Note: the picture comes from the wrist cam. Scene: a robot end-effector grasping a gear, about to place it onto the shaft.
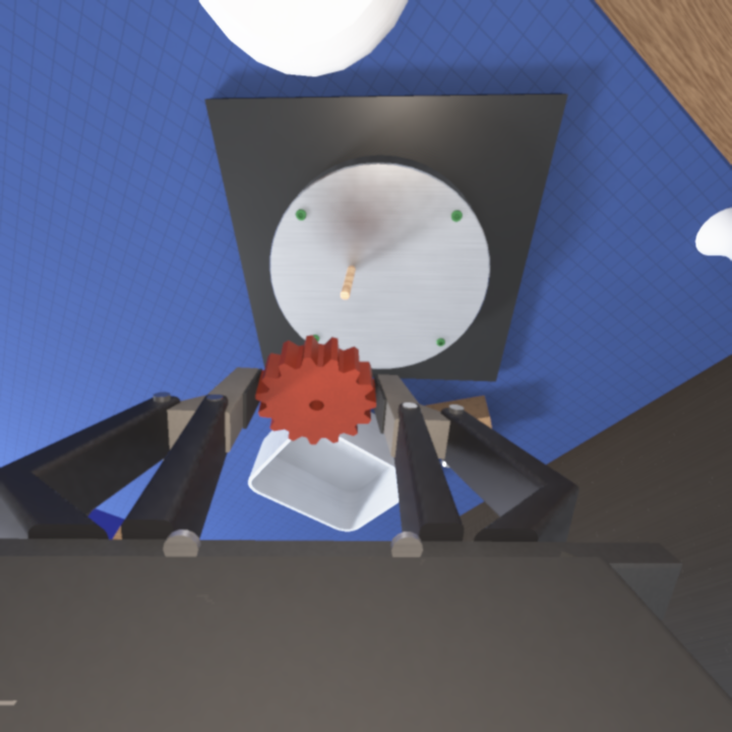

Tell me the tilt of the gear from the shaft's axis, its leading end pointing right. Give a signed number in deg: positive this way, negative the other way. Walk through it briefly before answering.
Leading end at (318, 381)
10 mm back along its center line: (317, 397)
If it were straight, that would be at (314, 397)
The difference has a component of 3.0 px right
At about 2.51 px/mm, that's 3.0 / 2.51 = 1.2 mm
Its rear end leans asin(1.2 / 10) = 7° that way, so its leading end points left
So: -7
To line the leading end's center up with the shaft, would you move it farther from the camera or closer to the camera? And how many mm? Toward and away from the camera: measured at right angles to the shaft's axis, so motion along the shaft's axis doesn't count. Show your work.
Leading end at (318, 381), shaft at (345, 295)
Gap along the axis ≈ 65.9 mm
Pushed straight on, it lands at (338, 305)
Its miss has a component of 10.7 px farther from the camera
Scale that way ≈ 1.6 px/mm
Offset = 10.7 / 1.6 = 6.7 mm
So: closer, 6.7 mm
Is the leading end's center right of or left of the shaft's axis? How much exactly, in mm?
left, 2.0 mm
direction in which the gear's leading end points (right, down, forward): [-0.05, -0.62, 0.78]
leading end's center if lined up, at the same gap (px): (326, 370)
